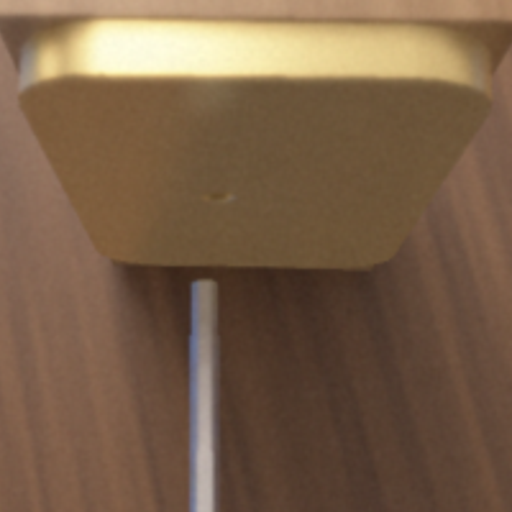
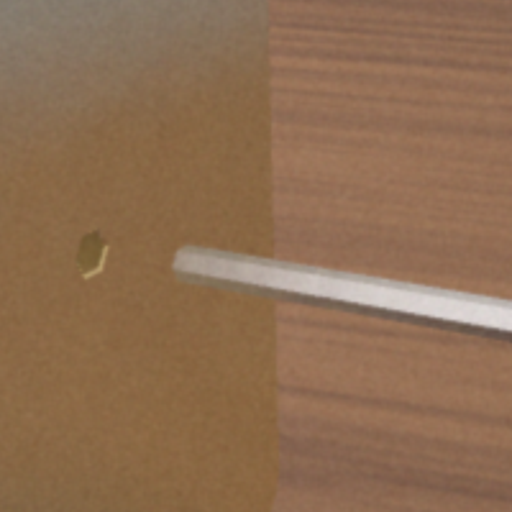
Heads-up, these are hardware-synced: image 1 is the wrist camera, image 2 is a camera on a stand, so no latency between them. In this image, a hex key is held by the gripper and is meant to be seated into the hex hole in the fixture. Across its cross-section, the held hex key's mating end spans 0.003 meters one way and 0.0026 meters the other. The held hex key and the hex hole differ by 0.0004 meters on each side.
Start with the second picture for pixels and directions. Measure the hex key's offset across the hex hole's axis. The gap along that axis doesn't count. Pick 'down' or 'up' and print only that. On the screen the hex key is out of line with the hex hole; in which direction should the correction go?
down
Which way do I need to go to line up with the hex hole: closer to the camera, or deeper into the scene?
Deeper into the scene.
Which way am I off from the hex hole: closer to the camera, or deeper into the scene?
Closer to the camera.
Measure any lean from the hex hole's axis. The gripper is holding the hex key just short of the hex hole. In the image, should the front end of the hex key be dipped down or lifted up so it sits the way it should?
up
